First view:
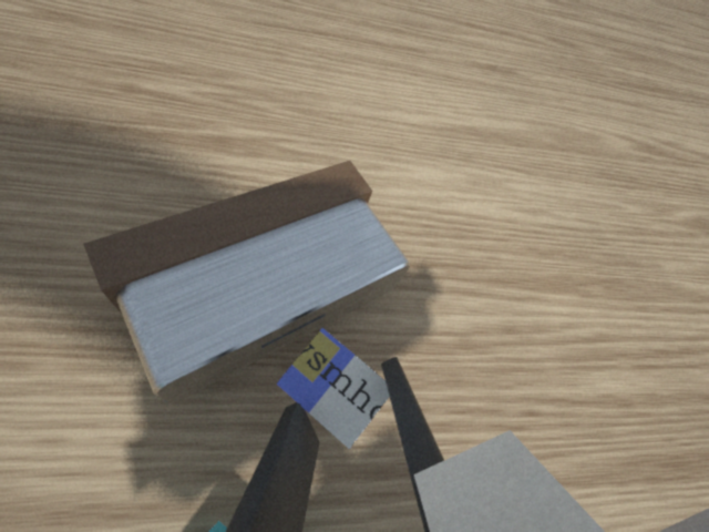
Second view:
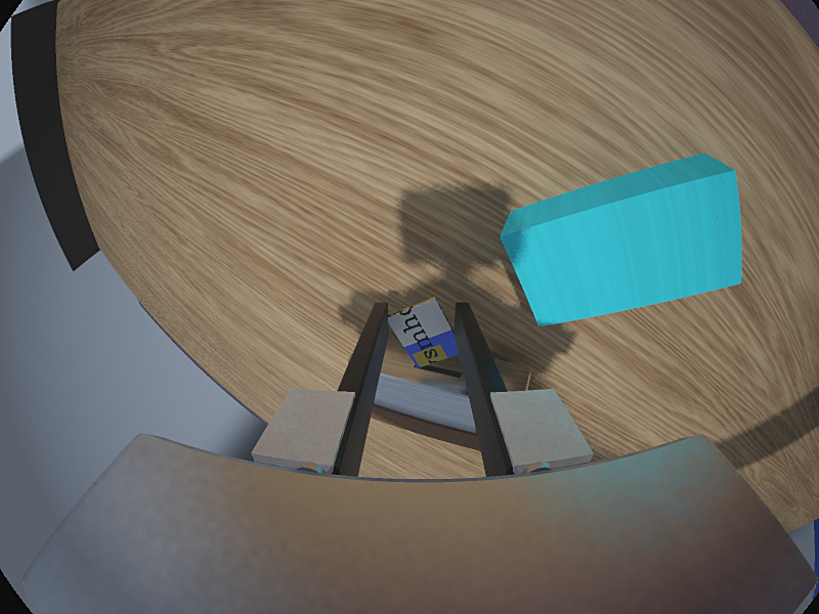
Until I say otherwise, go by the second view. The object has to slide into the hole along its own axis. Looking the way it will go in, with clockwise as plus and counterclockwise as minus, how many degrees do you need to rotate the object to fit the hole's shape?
+23°

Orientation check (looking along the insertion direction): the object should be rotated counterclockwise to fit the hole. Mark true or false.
False

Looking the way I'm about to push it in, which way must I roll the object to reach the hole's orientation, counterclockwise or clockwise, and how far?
Clockwise, 23°.

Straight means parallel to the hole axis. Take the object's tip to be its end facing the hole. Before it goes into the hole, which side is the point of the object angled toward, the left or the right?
It's angled toward the right.

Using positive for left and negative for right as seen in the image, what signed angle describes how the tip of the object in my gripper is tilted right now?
-17°

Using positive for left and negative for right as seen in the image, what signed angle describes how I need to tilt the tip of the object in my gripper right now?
17°

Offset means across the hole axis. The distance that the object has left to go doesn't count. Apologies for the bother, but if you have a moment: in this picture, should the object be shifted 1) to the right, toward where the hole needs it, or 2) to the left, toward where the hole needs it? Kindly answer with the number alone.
2

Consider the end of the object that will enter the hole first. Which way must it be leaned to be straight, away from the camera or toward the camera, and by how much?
Away from the camera, 9°

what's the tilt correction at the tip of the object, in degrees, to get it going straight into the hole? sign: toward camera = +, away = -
-9°

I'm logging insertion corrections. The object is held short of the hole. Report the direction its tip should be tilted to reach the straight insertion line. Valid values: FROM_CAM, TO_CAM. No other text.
FROM_CAM

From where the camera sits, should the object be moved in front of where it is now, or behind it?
behind

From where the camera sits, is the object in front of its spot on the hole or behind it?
in front

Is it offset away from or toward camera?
Toward
